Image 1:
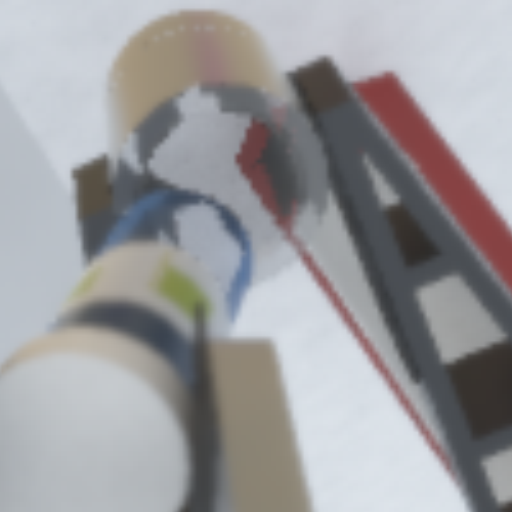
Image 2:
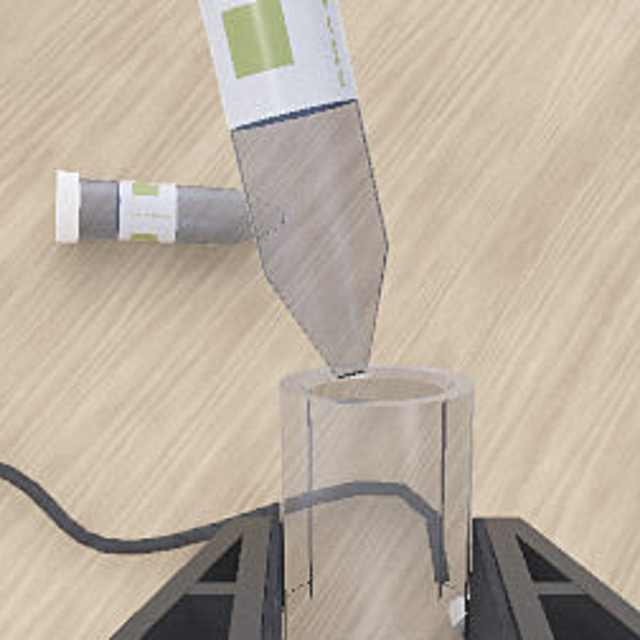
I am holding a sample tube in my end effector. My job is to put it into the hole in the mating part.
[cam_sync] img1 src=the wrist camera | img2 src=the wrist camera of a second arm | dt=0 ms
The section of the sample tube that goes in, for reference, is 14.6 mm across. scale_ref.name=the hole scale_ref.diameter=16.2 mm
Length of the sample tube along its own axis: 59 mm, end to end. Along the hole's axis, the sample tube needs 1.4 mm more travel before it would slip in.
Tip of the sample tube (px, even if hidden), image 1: (202, 219)
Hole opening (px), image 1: (220, 190)
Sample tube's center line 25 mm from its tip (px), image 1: (158, 302)
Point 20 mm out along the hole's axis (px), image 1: (239, 252)
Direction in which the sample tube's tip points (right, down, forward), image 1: [0.24, -0.43, 0.87]
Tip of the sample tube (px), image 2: (351, 374)
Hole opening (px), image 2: (376, 383)
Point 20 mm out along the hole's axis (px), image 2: (378, 206)
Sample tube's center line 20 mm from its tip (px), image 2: (312, 199)
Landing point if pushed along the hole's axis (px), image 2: (351, 386)
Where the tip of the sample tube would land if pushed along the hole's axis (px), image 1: (201, 215)

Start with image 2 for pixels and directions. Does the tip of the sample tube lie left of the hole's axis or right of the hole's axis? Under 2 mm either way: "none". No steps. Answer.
Left

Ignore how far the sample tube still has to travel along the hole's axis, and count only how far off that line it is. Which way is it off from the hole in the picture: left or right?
Left

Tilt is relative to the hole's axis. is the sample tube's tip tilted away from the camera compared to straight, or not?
no

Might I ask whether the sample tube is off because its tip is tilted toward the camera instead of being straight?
Yes

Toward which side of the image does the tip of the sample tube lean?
Right

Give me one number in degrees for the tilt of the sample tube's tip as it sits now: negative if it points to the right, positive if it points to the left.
-13°
